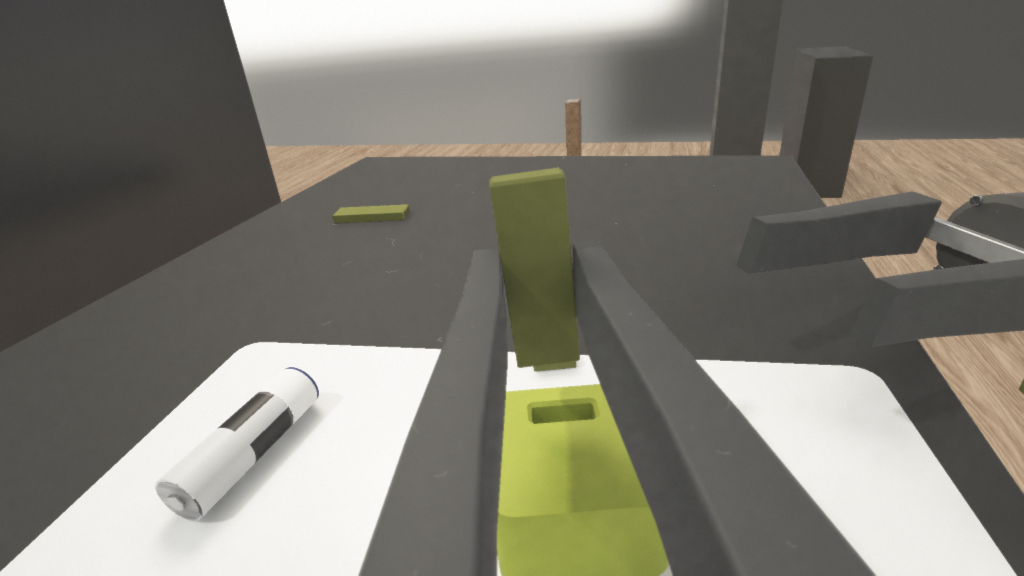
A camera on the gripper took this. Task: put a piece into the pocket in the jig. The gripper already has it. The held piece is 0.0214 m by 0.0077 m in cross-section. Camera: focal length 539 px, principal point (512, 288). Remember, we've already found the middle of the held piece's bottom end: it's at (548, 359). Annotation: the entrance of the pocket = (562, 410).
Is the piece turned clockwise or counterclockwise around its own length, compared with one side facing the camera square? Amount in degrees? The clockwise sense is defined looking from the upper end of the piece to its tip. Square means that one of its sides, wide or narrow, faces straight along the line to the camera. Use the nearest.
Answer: 1° counterclockwise

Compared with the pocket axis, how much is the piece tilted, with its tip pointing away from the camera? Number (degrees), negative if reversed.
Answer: 1

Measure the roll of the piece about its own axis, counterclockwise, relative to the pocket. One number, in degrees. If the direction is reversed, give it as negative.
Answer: 0

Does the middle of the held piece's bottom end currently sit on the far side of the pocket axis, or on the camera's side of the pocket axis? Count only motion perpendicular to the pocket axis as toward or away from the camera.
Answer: far side

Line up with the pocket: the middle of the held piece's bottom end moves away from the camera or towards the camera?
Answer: towards

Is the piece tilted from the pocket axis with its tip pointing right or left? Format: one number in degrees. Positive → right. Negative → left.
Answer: 3

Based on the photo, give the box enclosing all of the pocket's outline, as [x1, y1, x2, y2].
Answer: [530, 399, 596, 421]

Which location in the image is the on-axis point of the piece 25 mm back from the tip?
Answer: (540, 296)

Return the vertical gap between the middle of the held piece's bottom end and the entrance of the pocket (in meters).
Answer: 0.0216

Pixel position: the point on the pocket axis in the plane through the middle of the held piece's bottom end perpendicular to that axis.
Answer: (561, 361)

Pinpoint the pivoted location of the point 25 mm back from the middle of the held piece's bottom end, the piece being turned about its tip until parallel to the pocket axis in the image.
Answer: (544, 295)

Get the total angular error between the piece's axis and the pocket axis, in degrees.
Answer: 3
